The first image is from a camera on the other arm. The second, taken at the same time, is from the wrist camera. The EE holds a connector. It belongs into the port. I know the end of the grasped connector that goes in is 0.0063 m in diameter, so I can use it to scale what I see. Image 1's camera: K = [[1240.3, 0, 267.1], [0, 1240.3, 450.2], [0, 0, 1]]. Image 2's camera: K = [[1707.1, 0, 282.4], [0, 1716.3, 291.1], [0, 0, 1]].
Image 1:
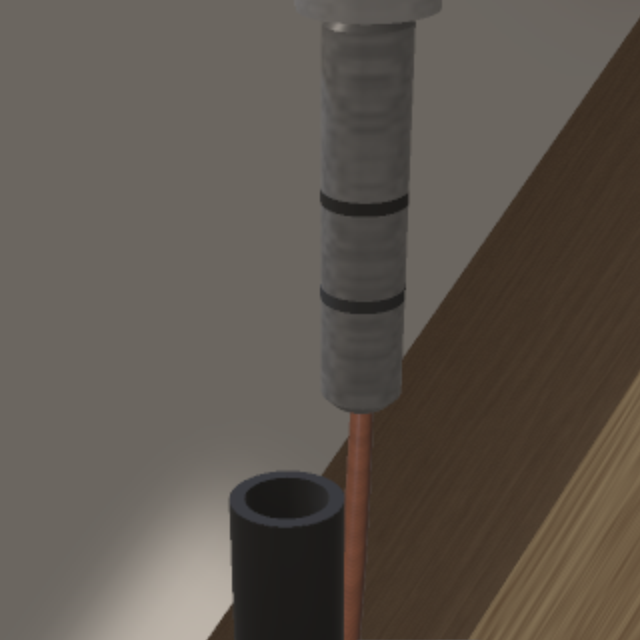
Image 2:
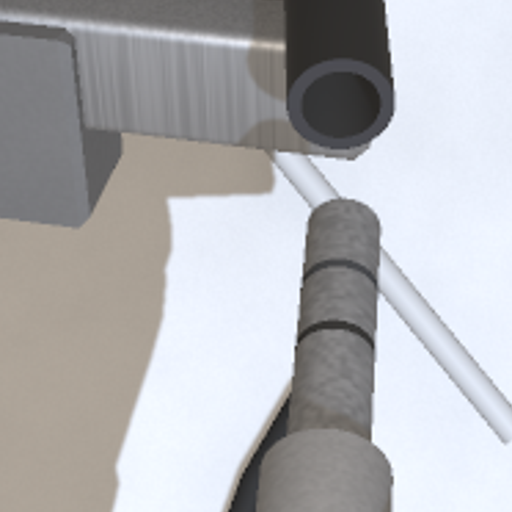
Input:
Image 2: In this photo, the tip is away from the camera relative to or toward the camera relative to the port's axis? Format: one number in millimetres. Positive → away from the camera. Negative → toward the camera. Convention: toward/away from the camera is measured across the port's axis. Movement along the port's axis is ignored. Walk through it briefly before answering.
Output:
Image 2: tip at [344, 221], port at [341, 104]
Image 1: tip at [360, 400], port at [286, 498]
Let g be the gap along the axis, d the offset away from image 2's camera, and s the offset to the right in image 2
s ≈ -0.4 mm
In image 2 it looks 9.9 mm out along the axis: 0.57 g + 0.82 d = 9.9
In image 1 it looks 7.7 mm out along the axis: 0.87 g + 0.03 d + 0.49 s = 7.7
Solving: g = 8.9 mm, d = 5.9 mm
So: 5.9
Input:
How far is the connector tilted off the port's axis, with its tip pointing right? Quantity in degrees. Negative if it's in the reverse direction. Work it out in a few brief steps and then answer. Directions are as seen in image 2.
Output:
Tip at [344, 221]
30 mm back along its center line: [326, 475]
If it were straight, that would be at [360, 477]
The difference has a component of 33.9 px left
At about 13.72 px/mm, that's 33.9 / 13.72 = 2.5 mm
Its tail end leans asin(2.5 / 30) = 5° that way, so its tip points right
So: 5
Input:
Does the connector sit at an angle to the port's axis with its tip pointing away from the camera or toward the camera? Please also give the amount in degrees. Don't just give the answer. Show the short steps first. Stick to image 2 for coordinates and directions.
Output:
Tip at [344, 221]
30 mm back along its center line: [326, 475]
If it were straight, that would be at [360, 477]
The difference has a component of 2.2 px toward the camera
At about 9.5 px/mm, that's 2.2 / 9.5 = 0.2 mm
Its tail end leans asin(0.2 / 30) = 0° that way
So: 0°
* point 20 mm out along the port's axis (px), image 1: [283, 266]
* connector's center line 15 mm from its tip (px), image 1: [364, 220]
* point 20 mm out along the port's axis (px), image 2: [350, 249]
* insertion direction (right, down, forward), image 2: [-0.01, -0.65, 0.76]
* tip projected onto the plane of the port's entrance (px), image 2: [340, 160]
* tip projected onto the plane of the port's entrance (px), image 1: [359, 497]
